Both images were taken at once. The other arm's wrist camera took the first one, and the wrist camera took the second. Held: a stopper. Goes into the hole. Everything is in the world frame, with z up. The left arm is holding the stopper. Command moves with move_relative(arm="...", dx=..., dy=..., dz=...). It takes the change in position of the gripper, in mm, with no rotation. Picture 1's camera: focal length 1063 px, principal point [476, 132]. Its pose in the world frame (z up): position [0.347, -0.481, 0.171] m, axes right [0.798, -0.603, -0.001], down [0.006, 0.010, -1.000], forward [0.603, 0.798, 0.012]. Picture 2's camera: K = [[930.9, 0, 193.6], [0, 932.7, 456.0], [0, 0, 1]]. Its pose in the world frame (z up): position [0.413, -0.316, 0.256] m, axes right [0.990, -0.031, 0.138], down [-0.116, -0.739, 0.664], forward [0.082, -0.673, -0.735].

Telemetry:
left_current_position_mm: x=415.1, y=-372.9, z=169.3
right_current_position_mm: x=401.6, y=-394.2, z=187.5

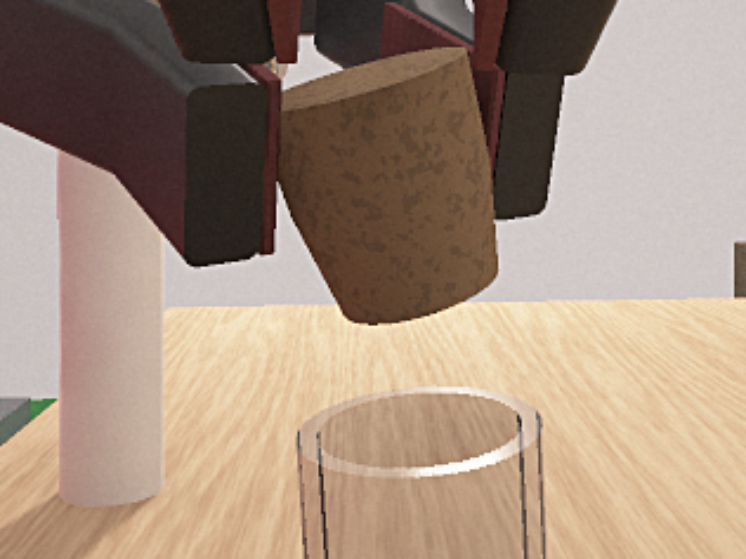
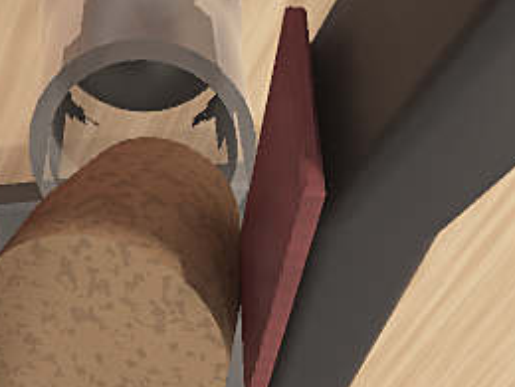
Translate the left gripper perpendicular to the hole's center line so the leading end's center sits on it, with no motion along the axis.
move_relative(arm="left", dx=-1.8, dy=-0.8, dz=-0.2)
